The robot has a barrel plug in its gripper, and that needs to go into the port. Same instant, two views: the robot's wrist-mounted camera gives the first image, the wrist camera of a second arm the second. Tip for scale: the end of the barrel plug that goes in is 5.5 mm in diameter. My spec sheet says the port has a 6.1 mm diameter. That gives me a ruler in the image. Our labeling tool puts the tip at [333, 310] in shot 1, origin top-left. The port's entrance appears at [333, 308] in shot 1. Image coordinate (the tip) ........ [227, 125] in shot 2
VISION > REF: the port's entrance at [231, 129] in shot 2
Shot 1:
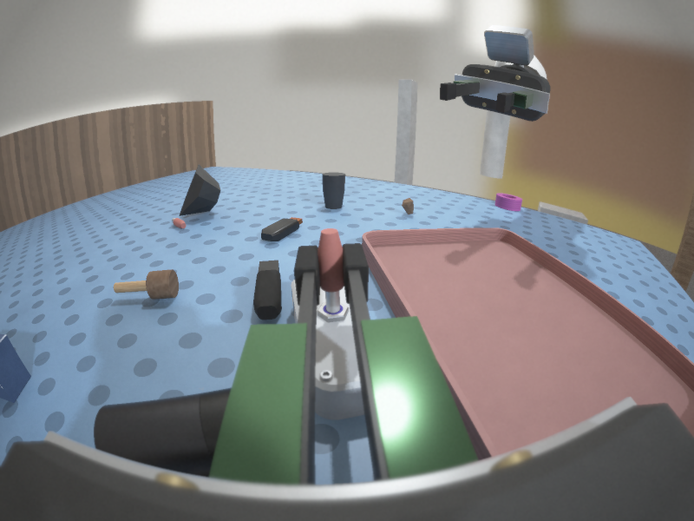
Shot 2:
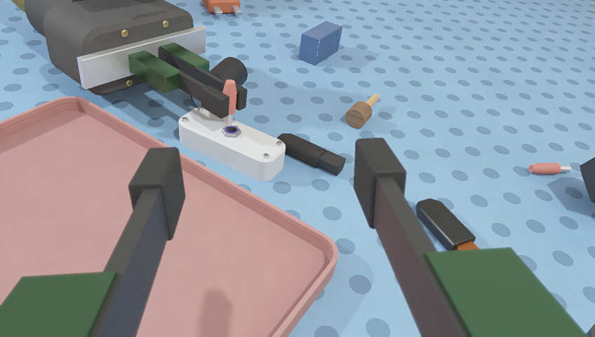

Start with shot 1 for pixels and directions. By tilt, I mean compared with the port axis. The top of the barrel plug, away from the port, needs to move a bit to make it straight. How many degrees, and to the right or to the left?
2° to the right
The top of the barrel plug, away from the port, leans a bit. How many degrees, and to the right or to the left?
2° to the left
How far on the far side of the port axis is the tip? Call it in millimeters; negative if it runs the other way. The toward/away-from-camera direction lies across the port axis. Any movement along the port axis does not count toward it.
-3.7
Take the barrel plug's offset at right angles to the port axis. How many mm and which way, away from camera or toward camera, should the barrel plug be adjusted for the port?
3.7 mm away from the camera.
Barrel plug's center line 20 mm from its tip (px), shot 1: [330, 264]
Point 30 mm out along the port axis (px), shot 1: [332, 239]
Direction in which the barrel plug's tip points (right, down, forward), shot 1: [0.02, 0.90, 0.43]
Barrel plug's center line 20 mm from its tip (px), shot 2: [229, 99]
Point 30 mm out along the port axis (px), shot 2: [233, 90]
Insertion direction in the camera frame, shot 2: [-0.12, 0.77, 0.63]
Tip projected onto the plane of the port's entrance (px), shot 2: [227, 127]
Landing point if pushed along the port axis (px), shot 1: [333, 314]
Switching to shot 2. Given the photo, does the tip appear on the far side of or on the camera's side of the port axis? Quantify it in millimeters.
2.6 mm to the far side
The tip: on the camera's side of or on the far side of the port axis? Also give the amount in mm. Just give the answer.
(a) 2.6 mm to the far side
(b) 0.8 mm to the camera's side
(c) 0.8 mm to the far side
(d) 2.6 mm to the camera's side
a
